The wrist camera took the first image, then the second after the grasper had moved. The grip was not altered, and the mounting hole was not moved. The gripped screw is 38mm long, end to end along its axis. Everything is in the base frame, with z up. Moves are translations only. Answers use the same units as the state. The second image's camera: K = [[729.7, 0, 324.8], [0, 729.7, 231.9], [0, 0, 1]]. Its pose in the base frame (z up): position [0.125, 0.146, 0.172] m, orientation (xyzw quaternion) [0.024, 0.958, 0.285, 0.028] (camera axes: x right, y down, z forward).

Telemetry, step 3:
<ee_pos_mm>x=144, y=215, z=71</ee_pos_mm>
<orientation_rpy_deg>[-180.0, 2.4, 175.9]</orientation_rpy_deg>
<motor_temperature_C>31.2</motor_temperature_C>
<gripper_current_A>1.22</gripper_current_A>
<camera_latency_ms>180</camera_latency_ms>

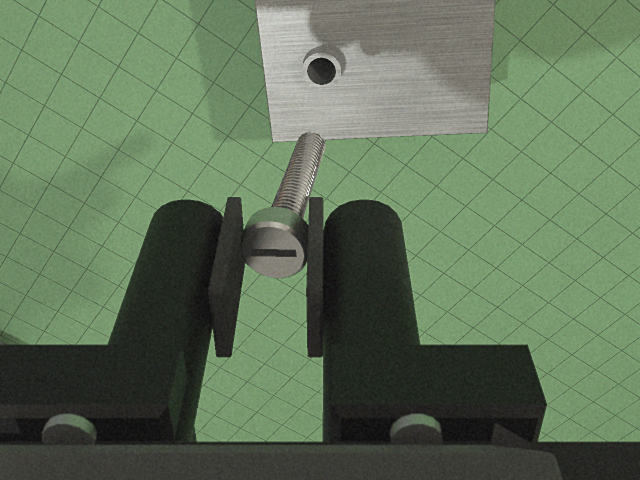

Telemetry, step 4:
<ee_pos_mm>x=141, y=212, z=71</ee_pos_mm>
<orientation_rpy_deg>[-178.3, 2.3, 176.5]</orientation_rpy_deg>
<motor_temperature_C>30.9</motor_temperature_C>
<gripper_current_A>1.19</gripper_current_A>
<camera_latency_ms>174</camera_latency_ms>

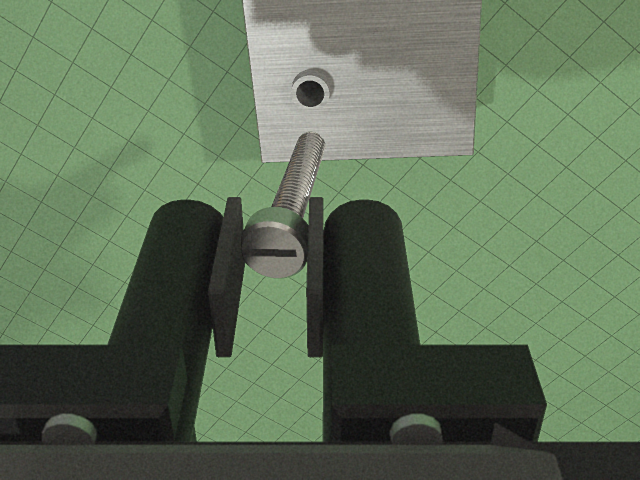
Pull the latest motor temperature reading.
30.9 C

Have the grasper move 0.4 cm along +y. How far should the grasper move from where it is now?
x=0, y=4, z=0

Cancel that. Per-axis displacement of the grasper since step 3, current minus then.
x=-3, y=-3, z=0
